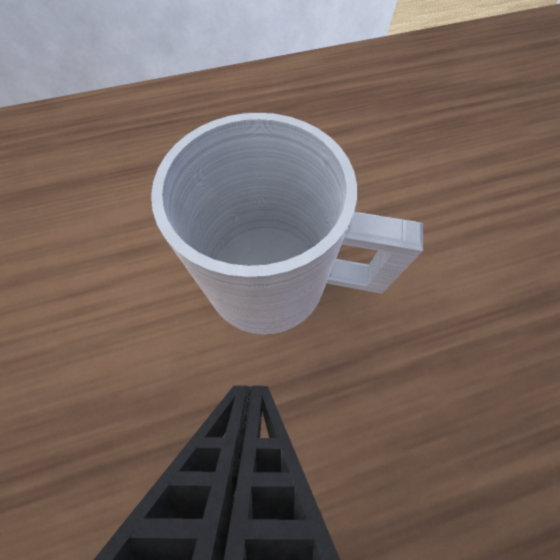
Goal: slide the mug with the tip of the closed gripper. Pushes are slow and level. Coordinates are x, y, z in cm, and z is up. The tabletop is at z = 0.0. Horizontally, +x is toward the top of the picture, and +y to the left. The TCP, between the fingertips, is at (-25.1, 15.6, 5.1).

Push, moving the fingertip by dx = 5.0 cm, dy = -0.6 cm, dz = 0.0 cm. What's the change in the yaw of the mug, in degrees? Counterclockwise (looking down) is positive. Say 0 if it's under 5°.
0
